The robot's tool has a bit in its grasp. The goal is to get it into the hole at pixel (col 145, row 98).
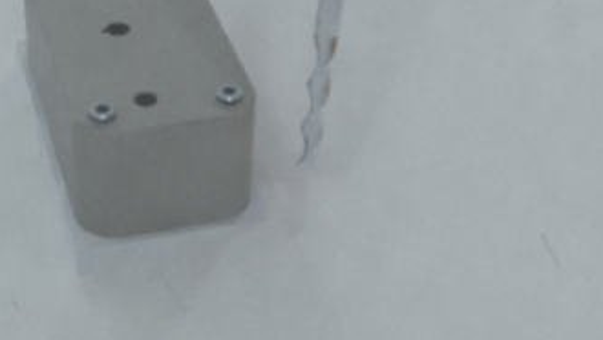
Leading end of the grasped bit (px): x=306, y=165
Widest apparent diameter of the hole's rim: 24 px
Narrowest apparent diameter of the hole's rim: 14 px
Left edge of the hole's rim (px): x=133, y=98
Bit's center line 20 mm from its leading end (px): x=320, y=75
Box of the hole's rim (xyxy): [133, 91, 157, 105]
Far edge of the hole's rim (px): x=146, y=91
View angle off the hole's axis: 54.6 deg
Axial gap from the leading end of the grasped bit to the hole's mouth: 2.2 mm
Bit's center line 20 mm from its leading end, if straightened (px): x=314, y=65
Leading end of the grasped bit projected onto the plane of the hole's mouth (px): x=306, y=175
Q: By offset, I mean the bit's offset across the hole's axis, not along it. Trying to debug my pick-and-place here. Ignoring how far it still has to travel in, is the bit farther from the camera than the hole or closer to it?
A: Closer
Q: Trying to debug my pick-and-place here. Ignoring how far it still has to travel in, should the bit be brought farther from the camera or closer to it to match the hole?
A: Farther
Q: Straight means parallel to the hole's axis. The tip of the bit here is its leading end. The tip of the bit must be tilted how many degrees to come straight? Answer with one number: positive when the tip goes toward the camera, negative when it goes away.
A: +7.4°
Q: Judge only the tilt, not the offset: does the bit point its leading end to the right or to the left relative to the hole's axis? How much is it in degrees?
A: 2.4 deg left
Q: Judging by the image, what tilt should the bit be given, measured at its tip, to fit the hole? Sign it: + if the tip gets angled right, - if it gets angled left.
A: 2.4°
